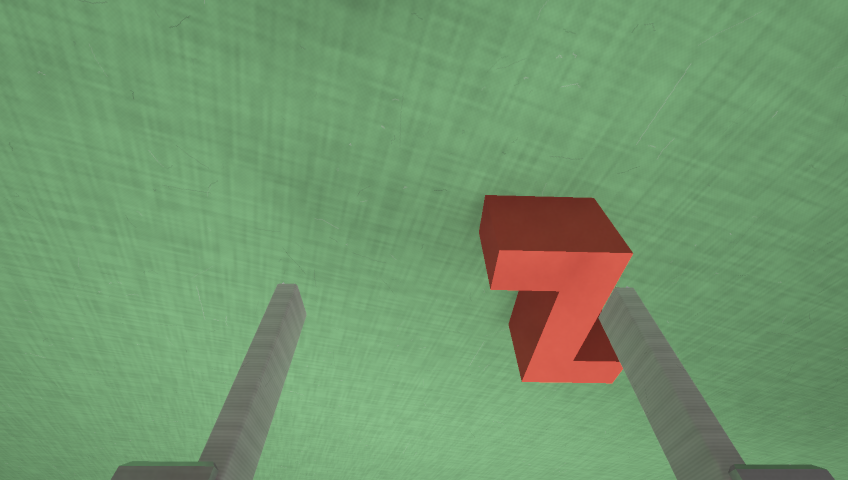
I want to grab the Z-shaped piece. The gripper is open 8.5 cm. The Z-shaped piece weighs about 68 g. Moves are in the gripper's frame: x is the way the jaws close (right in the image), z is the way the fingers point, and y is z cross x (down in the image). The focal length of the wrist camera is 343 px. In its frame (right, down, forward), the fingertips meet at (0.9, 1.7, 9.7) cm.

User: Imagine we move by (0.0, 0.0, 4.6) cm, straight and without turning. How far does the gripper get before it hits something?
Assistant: About 1.6 cm

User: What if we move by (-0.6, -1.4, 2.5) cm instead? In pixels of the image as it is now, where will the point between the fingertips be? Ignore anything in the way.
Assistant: (434, 208)

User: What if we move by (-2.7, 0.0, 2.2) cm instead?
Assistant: (369, 247)

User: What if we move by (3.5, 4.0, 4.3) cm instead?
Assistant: (517, 286)

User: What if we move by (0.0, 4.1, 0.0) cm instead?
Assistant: (446, 374)

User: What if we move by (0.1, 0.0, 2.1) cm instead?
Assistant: (453, 250)

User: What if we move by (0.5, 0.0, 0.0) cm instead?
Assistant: (470, 298)

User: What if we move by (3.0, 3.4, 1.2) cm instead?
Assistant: (524, 334)

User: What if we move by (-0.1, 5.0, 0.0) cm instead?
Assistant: (443, 386)
